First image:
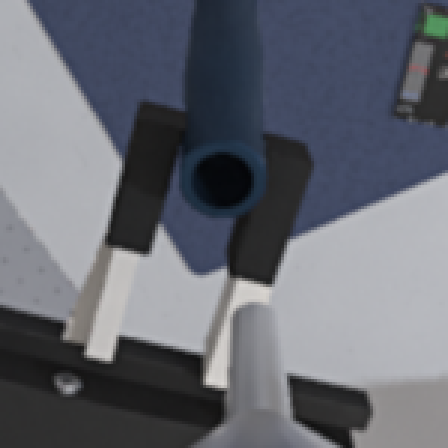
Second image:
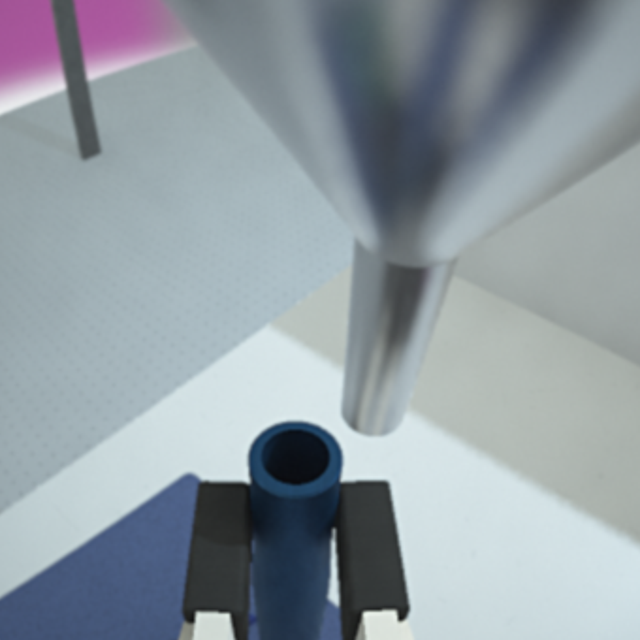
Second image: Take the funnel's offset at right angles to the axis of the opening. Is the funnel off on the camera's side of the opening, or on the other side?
the camera's side
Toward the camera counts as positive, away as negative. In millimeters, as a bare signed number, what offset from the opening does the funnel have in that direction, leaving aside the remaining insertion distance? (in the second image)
8.8
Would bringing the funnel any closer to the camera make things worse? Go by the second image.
Yes
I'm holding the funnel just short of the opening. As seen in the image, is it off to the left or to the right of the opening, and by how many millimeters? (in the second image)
To the right, 9.2 mm
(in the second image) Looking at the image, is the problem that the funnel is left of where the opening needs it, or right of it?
It's right of it.
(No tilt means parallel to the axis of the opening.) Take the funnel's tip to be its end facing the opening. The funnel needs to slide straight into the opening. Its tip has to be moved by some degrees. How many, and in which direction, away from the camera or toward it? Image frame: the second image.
2 degrees, toward the camera.
